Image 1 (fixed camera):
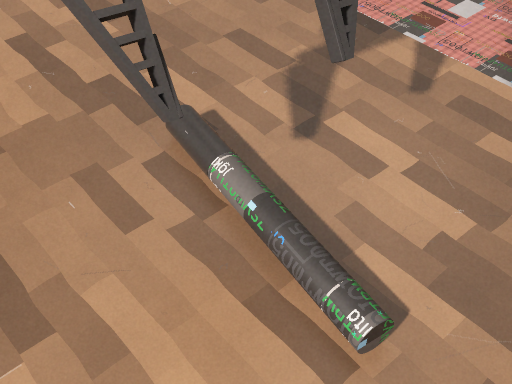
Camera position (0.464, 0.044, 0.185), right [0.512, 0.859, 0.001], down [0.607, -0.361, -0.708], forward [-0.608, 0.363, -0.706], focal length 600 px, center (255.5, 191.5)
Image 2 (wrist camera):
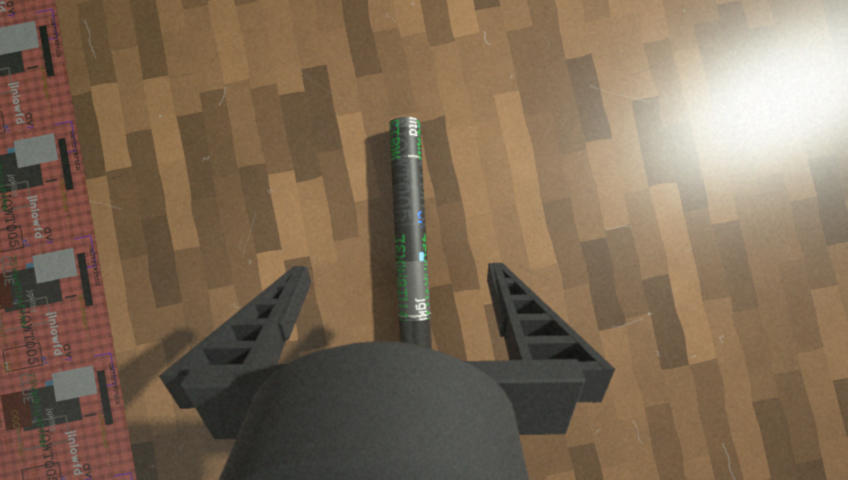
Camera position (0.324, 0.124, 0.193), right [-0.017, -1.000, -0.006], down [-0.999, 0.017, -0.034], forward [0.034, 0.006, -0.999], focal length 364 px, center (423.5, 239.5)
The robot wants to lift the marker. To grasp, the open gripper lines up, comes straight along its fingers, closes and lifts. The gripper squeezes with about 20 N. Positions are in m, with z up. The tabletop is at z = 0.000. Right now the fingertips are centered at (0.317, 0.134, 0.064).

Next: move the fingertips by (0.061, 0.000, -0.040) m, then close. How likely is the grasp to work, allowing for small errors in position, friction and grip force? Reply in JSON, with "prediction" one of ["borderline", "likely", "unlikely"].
{"prediction": "unlikely"}

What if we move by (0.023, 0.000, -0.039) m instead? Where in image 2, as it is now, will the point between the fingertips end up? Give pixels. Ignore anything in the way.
(404, 217)

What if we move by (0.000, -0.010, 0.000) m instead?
(425, 272)
